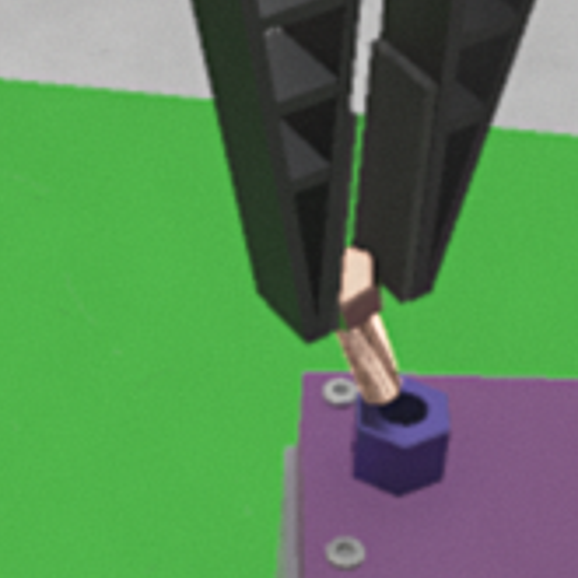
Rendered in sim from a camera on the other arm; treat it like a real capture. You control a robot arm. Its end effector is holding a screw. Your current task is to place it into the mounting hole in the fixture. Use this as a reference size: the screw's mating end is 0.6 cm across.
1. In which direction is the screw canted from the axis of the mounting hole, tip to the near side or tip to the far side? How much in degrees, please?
15 degrees to the far side

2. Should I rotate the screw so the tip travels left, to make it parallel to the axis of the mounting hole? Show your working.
Tip at (380, 387)
20 mm back along its center line: (350, 306)
If it were straight, that would be at (393, 277)
The difference has a component of 39.4 px left
At about 7.65 px/mm, that's 39.4 / 7.65 = 5.2 mm
Its top leans asin(5.2 / 20) = 15° that way, so its tip points right
Answer: Yes

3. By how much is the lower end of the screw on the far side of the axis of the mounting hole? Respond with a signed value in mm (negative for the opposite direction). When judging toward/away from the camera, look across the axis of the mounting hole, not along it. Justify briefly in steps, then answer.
Tip at (380, 387), mounting hole at (403, 408)
Gap along the axis ≈ 1.9 mm
Pushed straight in, it lands at (379, 397)
Its miss has a component of 8.9 px to the far side
Scale that way ≈ 4.93 px/mm
Offset = 8.9 / 4.93 = 1.8 mm
Answer: 1.8

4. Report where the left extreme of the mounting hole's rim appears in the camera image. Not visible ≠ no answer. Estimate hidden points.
(377, 405)

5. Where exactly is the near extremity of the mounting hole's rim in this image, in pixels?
(401, 426)

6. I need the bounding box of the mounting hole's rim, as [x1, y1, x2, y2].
[377, 391, 429, 426]

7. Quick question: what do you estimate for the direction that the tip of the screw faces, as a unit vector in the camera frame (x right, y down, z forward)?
[0.33, 0.48, 0.81]

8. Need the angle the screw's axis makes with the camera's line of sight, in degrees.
35
